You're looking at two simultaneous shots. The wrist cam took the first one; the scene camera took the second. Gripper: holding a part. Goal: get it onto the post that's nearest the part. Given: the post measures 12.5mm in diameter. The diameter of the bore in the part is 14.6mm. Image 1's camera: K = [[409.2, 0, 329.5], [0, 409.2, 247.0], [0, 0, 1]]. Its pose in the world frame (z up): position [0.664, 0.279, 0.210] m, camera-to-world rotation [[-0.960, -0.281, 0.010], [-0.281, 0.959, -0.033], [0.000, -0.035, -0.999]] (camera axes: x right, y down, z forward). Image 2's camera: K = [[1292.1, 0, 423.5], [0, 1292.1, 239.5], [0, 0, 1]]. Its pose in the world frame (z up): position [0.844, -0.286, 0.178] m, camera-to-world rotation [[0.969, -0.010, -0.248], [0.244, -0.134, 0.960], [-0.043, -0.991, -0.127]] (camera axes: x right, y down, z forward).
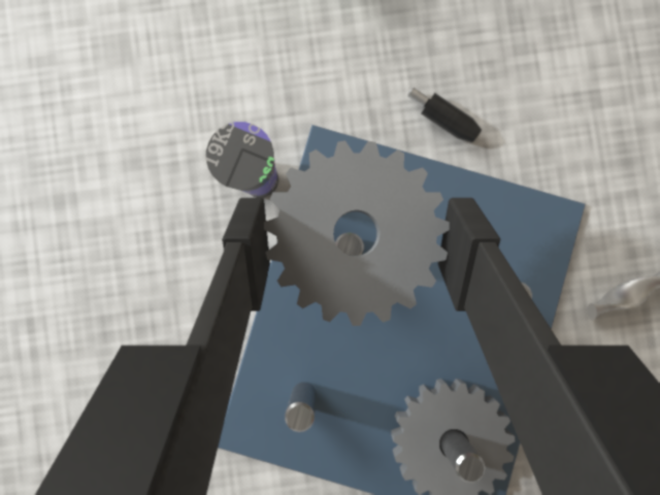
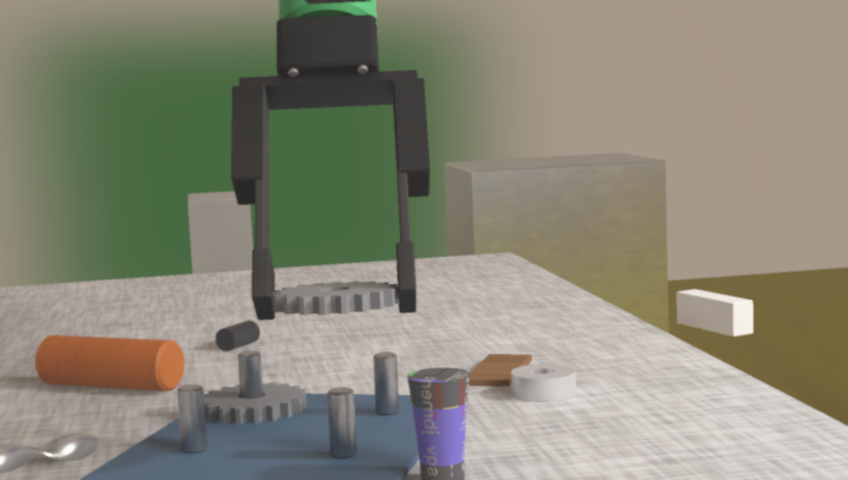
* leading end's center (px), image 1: (355, 233)
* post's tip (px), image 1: (349, 246)
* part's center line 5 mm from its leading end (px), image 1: (356, 233)
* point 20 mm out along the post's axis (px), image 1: (351, 244)
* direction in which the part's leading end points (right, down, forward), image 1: [0.00, -0.01, 1.00]
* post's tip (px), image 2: (340, 389)
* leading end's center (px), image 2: (335, 305)
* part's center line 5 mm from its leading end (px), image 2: (335, 295)
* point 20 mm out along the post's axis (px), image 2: (338, 347)
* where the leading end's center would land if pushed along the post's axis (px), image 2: (340, 391)
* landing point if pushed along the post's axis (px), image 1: (349, 240)
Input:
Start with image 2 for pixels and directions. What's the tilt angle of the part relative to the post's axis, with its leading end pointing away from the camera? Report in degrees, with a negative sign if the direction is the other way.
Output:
-2.6
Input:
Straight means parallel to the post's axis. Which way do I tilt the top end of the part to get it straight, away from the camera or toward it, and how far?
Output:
Toward the camera, 2.6 degrees
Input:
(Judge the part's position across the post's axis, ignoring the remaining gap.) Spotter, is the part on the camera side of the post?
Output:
Yes
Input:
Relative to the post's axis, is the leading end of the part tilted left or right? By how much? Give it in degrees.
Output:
right, 0.1 degrees
